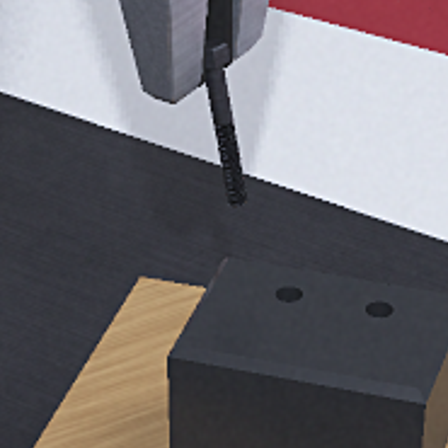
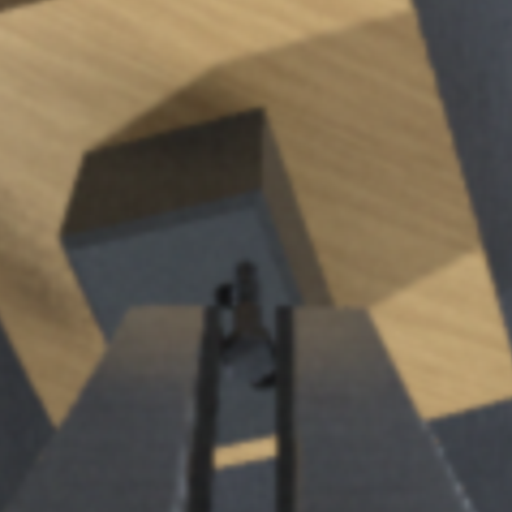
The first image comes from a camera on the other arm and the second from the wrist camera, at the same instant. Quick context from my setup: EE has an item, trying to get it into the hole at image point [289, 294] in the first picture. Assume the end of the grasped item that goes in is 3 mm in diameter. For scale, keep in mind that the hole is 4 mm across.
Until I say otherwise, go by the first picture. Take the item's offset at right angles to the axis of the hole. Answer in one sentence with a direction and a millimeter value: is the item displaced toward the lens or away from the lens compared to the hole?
It is displaced 7.9 mm away from the lens.
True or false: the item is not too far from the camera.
False
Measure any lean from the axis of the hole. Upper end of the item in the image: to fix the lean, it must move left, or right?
right
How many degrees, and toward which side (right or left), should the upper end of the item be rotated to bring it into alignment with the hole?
10° to the right
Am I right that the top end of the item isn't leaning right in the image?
Yes
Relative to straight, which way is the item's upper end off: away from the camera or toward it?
Its upper end is off away from the camera.
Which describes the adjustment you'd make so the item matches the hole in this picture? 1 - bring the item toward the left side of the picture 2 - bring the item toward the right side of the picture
2
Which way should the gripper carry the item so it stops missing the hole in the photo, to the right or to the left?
It should carry it to the right.
